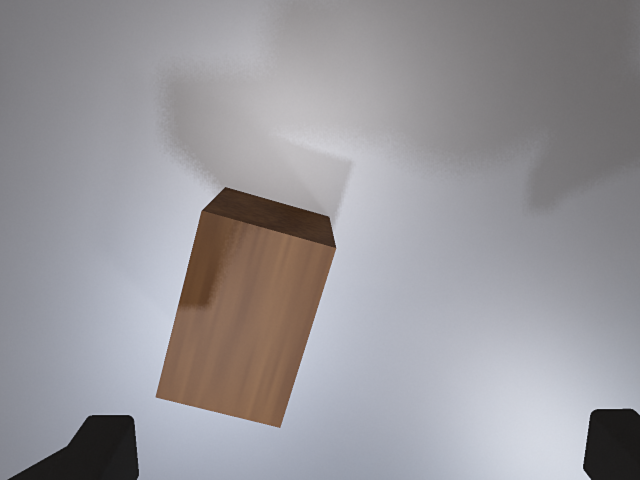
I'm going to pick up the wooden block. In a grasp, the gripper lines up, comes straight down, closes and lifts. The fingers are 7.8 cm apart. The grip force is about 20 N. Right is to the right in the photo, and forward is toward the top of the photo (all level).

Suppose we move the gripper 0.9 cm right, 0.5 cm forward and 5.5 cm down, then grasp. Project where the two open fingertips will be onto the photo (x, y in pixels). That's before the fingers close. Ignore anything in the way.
[232, 302] and [517, 300]

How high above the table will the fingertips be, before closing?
2.0 cm

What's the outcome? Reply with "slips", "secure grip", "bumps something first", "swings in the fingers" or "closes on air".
bumps something first

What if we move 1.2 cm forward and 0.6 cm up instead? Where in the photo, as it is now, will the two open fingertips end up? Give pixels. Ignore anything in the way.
[119, 400] and [613, 395]

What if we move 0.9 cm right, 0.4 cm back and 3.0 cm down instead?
[218, 380] and [556, 377]

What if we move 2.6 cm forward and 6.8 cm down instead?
[203, 218] and [475, 217]
